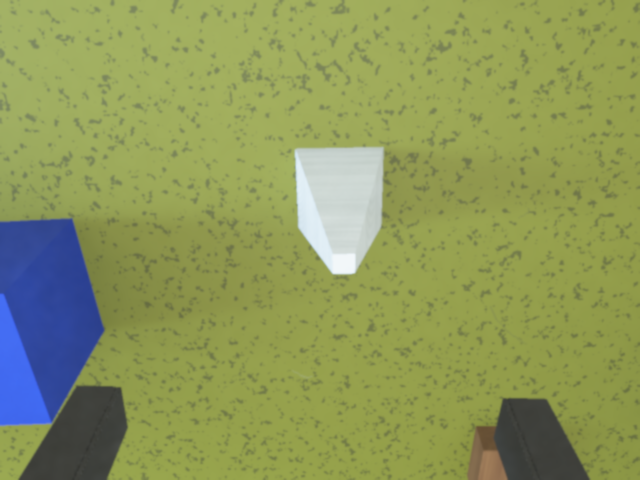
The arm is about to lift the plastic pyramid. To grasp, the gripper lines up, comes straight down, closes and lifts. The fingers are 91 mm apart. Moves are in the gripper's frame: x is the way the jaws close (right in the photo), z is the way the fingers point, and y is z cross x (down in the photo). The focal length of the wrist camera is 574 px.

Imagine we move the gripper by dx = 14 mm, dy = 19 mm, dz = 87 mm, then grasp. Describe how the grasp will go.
The fingers miss it, and close on air.
